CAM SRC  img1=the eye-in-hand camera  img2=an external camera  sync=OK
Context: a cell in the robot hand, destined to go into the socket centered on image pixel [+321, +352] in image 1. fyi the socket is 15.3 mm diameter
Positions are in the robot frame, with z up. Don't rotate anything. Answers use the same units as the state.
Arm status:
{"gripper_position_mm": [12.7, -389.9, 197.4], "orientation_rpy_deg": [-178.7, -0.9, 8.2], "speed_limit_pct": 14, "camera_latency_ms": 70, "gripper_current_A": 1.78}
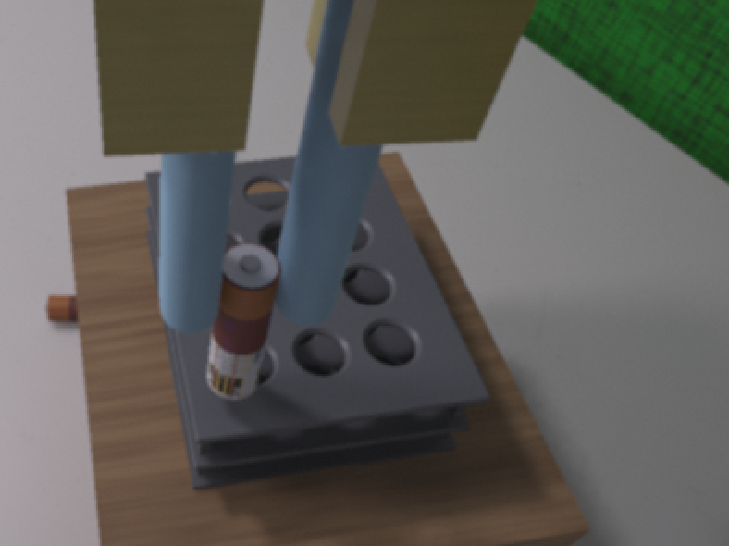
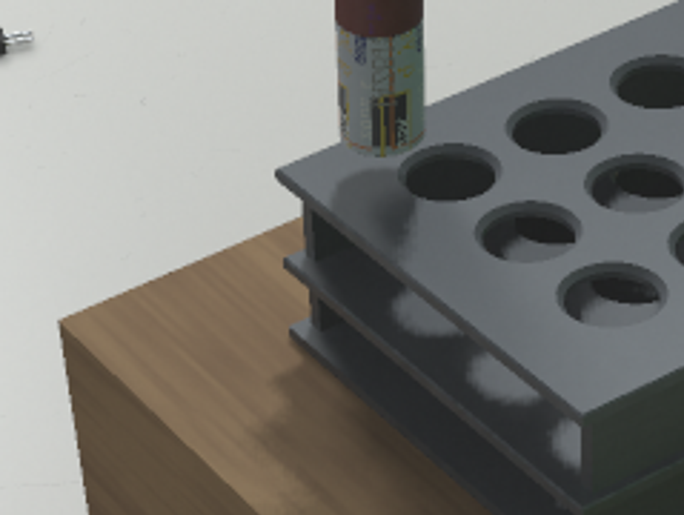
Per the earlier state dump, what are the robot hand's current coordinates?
[12.7, -389.9, 197.4]
